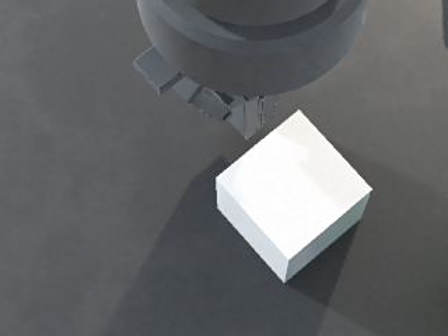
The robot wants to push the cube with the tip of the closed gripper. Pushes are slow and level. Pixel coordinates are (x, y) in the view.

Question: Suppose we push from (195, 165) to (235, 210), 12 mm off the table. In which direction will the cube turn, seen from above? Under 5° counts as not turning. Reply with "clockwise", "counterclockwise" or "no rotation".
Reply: counterclockwise
